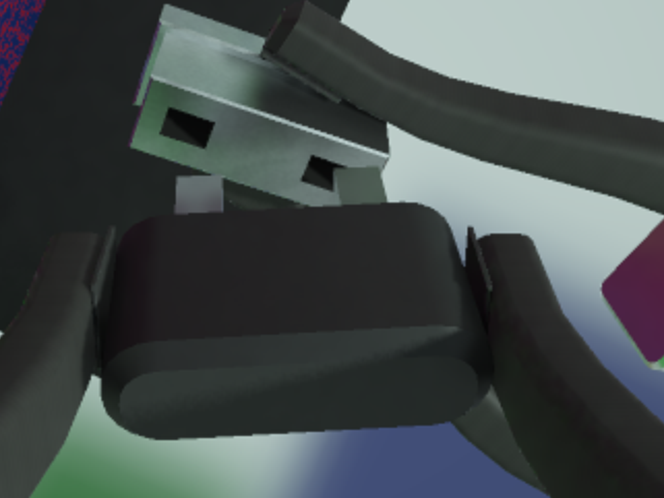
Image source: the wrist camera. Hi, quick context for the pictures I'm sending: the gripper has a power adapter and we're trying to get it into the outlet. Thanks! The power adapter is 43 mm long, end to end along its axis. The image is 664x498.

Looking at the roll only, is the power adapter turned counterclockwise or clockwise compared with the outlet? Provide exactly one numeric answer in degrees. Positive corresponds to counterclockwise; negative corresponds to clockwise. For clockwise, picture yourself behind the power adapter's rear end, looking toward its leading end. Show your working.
Across its leading end, its midline runs from [178, 187] to [378, 176]
Matched to the outlet, that would run from [182, 155] to [370, 207]
So it's rolled about 22° counterclockwise
Answer: 22

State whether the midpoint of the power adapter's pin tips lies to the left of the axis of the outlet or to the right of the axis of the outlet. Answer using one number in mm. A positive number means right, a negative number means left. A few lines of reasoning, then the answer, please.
Leading end at [278, 181], outlet at [258, 152]
Gap along the axis ≈ 7.4 mm
Pushed straight in, it lands at [280, 156]
Its miss has a component of 22.0 px right
Scale that way ≈ 6.8 px/mm
Offset = 22.0 / 6.8 = 3.2 mm
Answer: 3.2

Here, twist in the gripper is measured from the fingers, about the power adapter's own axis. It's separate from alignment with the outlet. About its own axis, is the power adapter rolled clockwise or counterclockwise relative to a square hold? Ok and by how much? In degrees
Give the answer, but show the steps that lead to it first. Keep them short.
Across its leading end, its midline runs from [178, 187] to [378, 176]
Square in the fingers, that would run from [177, 184] to [378, 178]
So it's rolled about 1° counterclockwise
Answer: counterclockwise, 1°

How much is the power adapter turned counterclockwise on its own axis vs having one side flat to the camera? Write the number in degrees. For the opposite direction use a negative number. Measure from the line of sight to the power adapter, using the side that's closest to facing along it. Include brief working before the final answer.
Across its leading end, its midline runs from [178, 187] to [378, 176]
Square to the camera, that would run from [178, 191] to [378, 172]
So it's rolled about 3° clockwise
Answer: -3

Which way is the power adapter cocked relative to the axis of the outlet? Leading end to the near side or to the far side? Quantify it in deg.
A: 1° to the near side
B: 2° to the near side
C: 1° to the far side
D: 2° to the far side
B

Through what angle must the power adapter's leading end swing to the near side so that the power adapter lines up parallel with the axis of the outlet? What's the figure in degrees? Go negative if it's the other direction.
-2

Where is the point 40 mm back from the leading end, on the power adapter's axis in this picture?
[297, 378]

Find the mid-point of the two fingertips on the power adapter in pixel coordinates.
[290, 265]

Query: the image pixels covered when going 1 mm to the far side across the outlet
6.0

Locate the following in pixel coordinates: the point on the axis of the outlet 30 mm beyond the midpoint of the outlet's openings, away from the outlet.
[245, 268]

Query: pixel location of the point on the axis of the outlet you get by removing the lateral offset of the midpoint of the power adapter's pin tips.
[255, 177]
